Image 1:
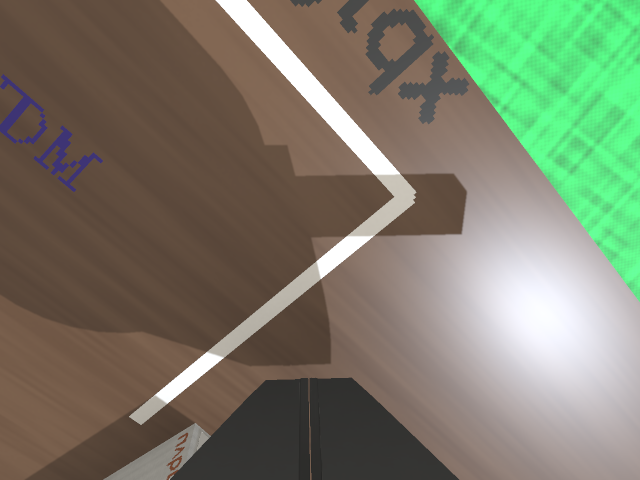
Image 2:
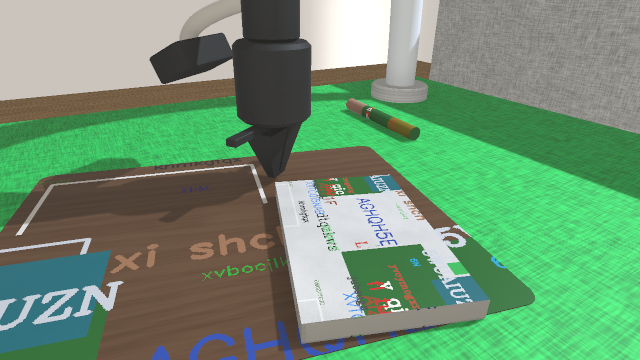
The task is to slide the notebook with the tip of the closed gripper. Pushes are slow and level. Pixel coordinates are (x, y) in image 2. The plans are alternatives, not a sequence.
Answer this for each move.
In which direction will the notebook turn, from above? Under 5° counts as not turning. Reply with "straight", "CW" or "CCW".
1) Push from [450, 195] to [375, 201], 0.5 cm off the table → CCW
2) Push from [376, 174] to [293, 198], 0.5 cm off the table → CCW
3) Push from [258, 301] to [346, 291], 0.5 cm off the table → CCW
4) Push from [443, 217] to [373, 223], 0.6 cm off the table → CCW
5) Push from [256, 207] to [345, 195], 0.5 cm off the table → CW
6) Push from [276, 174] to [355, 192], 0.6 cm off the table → CW
